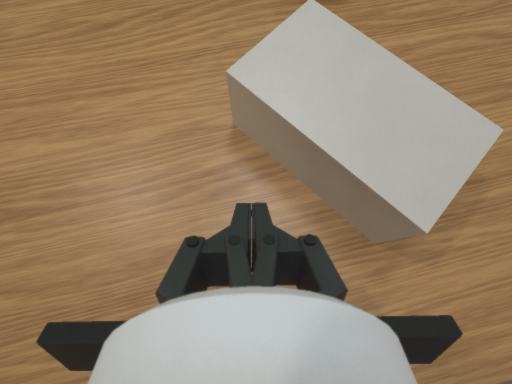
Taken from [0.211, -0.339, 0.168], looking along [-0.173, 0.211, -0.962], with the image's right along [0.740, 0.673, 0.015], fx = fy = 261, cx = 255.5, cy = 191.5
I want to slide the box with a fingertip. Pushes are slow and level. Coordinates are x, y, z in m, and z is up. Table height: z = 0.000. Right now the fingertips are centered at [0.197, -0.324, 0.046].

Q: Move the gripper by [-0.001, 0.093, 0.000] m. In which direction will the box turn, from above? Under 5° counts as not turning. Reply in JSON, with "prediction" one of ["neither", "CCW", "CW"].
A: {"prediction": "neither"}

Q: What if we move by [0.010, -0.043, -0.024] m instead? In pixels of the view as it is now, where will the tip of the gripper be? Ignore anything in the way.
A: [209, 302]

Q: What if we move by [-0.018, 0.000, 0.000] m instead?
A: [224, 195]
